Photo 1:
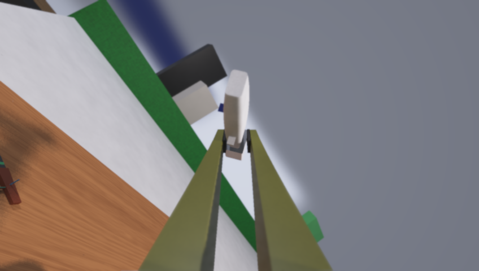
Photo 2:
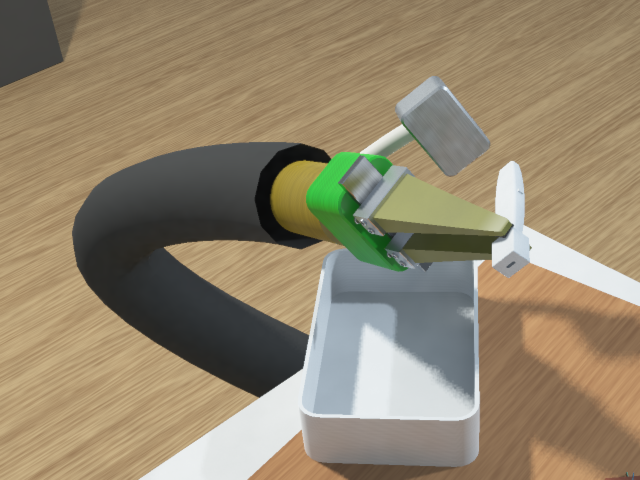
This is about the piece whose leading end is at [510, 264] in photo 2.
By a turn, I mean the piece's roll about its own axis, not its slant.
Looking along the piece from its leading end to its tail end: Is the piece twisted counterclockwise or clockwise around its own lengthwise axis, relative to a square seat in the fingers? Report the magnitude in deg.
Counterclockwise, 14.4°
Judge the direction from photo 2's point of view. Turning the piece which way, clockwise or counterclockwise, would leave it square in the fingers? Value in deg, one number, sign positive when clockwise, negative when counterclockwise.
14.4
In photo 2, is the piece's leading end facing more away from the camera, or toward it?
Toward
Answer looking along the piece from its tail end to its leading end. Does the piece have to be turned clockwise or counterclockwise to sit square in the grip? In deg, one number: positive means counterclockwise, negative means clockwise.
14.4
